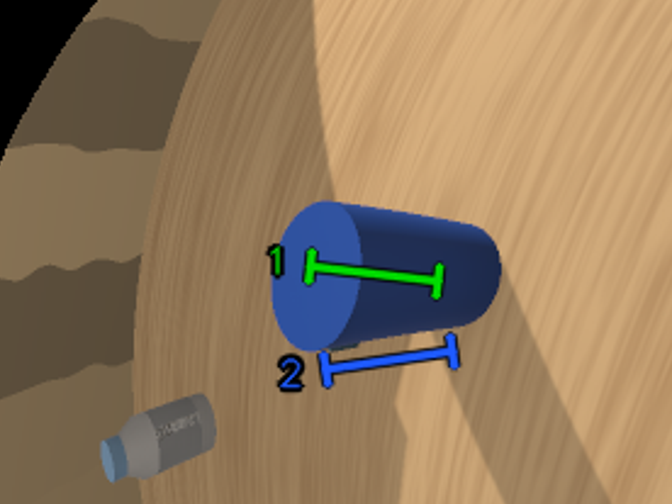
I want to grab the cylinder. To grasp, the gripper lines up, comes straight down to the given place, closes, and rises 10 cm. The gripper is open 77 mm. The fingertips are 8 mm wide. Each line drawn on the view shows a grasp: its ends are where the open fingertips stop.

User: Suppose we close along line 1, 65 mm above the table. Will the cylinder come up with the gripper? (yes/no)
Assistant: yes
